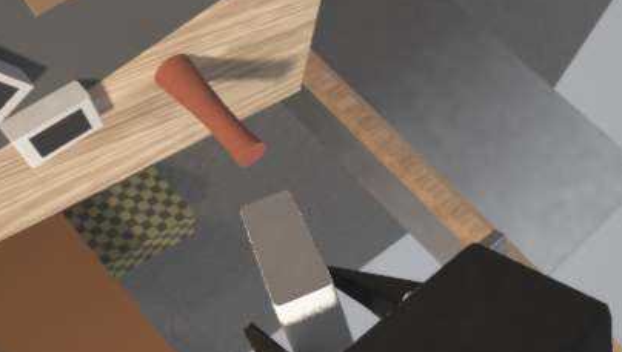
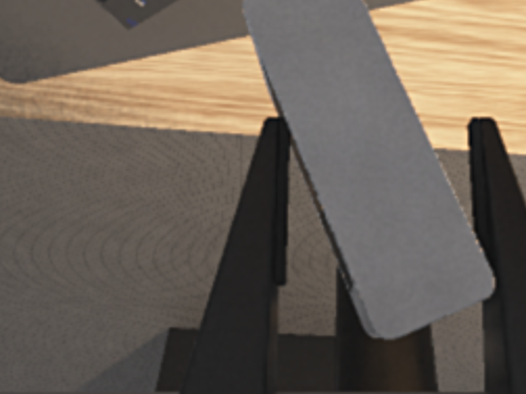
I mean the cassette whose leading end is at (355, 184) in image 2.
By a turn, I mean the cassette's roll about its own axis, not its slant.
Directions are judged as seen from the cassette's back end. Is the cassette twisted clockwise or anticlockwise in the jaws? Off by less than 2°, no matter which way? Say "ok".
Anticlockwise

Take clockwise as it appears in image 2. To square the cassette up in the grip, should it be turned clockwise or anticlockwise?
Clockwise
